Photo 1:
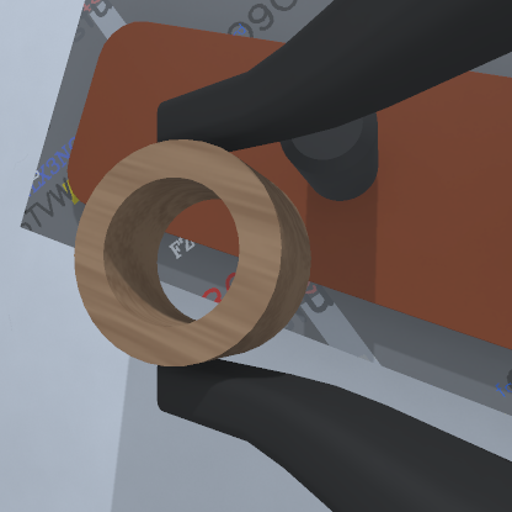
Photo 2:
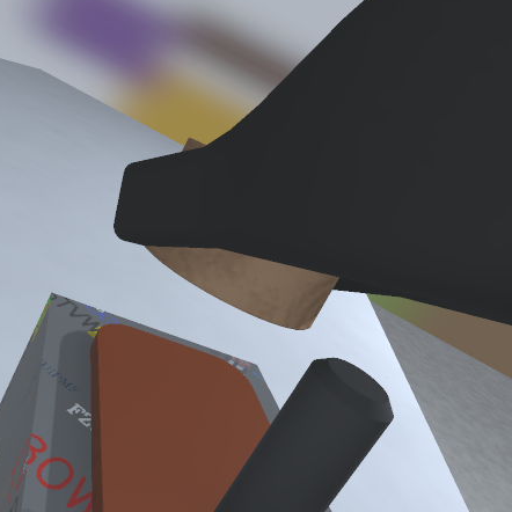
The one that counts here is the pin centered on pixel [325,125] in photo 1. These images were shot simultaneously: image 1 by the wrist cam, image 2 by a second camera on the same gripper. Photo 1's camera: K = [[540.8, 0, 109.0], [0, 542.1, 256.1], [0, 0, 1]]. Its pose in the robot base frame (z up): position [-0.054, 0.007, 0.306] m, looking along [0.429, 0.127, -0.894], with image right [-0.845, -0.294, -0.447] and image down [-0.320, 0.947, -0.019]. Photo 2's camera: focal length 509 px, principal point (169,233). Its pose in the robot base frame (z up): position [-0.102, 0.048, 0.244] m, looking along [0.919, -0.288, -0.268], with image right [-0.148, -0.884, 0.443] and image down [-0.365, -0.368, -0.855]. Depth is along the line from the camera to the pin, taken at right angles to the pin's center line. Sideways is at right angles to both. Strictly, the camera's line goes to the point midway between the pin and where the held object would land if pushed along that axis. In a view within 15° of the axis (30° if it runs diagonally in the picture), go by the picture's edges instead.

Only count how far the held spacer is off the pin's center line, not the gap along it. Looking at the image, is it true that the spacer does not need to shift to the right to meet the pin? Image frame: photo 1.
No
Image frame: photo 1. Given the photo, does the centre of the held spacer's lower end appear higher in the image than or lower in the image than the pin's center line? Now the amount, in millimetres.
lower, 21 mm
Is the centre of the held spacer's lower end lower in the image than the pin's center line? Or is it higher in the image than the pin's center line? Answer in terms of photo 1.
lower
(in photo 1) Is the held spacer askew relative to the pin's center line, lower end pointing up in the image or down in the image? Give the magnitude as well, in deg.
down, 3 degrees
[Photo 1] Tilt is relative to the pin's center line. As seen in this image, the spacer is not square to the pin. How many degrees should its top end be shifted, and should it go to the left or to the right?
5 degrees, to the right
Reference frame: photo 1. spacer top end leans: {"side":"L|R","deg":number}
{"side":"L","deg":5}
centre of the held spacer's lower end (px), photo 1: (212,260)
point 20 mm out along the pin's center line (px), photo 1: (310,87)
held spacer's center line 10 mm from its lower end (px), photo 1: (188,255)
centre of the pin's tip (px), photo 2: (358,379)
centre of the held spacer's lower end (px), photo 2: (224,277)
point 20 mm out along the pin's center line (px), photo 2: (430,276)
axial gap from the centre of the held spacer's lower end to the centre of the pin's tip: 4 mm
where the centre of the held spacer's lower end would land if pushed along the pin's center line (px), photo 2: (211,300)
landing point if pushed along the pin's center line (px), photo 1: (220,261)
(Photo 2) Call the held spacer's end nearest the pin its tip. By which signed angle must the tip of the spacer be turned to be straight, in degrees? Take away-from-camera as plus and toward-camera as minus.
+6°
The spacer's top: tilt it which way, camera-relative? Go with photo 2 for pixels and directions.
Toward the camera.
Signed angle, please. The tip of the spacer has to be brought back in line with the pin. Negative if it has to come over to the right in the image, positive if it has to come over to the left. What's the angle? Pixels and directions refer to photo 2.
2°
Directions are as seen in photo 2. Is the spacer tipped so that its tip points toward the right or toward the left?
Its tip points toward the right.
